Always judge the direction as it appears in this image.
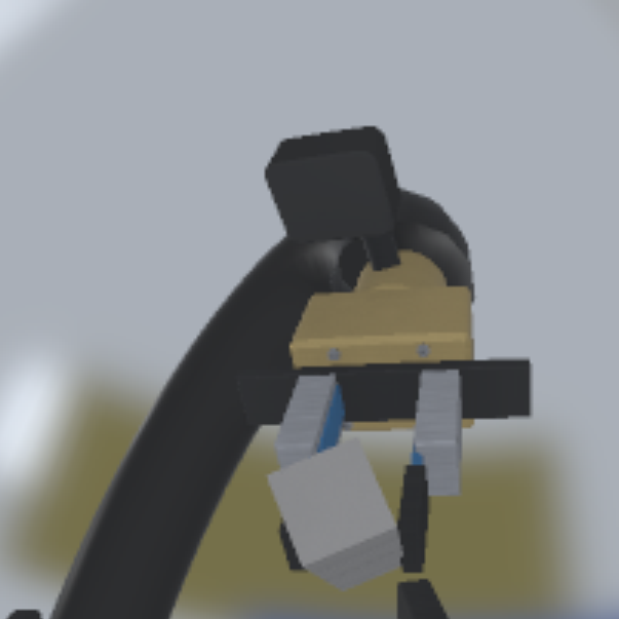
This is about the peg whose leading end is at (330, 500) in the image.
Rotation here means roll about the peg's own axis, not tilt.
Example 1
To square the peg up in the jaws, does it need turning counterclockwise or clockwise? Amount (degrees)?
clockwise, 24°
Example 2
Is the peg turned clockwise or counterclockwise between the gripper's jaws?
counterclockwise
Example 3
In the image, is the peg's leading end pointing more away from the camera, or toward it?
toward
